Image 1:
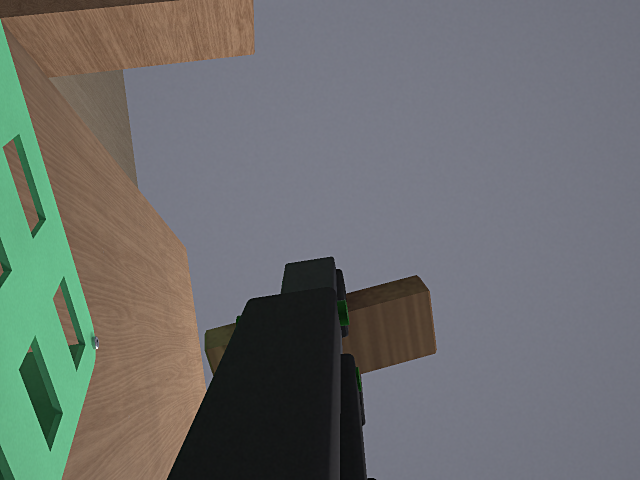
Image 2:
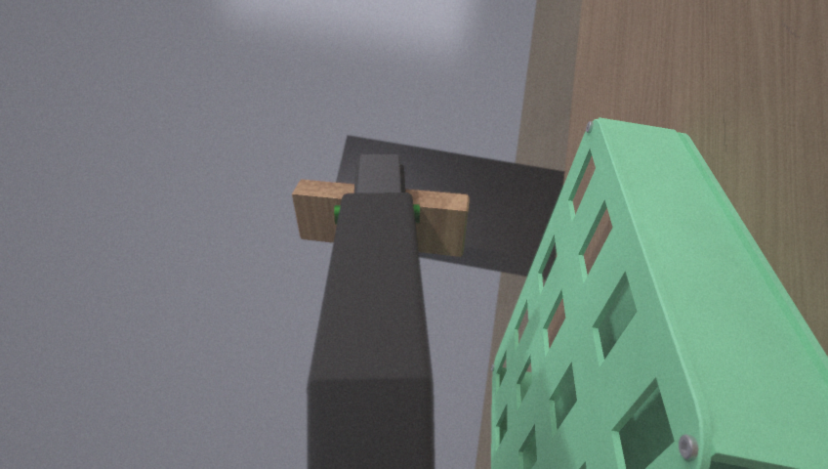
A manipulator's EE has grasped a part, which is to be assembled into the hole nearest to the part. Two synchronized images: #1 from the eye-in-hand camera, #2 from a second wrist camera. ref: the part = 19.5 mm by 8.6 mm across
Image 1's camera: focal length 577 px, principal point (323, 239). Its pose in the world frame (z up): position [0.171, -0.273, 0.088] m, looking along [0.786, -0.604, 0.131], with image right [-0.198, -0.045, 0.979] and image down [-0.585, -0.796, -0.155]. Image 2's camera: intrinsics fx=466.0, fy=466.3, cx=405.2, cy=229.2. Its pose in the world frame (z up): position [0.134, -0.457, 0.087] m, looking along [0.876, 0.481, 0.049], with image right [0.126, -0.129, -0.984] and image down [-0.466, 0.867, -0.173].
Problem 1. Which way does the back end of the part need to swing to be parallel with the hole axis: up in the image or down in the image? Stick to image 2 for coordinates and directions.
Up

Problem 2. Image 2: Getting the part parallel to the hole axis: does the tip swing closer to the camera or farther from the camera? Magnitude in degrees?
Farther, 4°

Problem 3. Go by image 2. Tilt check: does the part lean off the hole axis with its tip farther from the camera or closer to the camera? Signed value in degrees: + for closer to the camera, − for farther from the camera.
4

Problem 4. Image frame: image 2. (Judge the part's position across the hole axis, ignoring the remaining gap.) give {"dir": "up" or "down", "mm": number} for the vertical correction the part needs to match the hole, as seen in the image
{"dir": "up", "mm": 2.2}

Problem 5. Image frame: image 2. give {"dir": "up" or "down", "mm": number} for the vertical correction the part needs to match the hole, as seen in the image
{"dir": "up", "mm": 2.2}

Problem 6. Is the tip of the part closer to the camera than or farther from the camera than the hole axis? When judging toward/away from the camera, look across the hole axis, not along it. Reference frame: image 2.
Closer

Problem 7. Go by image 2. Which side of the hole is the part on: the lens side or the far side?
the lens side
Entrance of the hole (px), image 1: (42, 393)
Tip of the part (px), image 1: (214, 371)
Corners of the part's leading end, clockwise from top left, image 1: (204, 334), (223, 390), (224, 408), (204, 351)
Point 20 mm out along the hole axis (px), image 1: (124, 378)
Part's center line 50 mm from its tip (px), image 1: (402, 320)
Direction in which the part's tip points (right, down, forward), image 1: [-0.97, 0.24, -0.09]
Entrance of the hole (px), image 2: (593, 242)
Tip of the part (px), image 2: (466, 226)
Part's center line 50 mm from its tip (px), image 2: (319, 211)
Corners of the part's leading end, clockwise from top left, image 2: (469, 197), (468, 211), (463, 254), (464, 240)
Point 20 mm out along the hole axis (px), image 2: (533, 231)
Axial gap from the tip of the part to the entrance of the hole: 42.5 mm
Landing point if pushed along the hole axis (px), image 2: (595, 249)
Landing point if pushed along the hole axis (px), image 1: (39, 403)

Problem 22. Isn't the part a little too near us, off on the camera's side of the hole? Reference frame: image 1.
Yes

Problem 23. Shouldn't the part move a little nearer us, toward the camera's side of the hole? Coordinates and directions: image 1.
No
